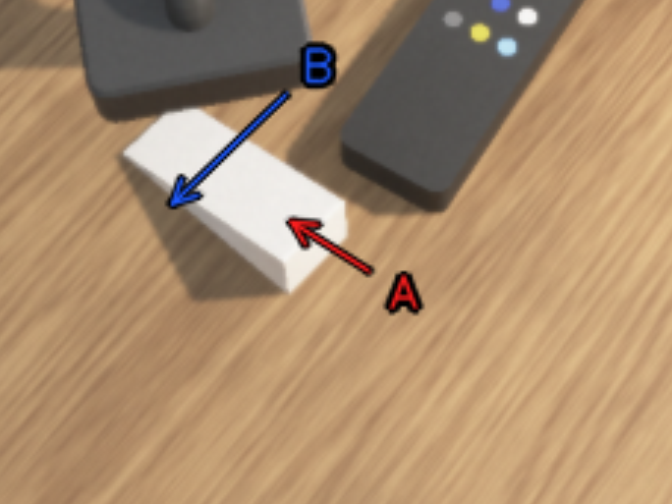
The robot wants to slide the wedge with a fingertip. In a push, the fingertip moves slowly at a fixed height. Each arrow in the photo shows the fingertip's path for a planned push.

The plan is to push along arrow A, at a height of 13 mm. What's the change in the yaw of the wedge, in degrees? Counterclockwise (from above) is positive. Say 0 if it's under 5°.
0

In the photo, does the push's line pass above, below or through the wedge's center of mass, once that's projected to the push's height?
Through it

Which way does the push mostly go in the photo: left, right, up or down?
left
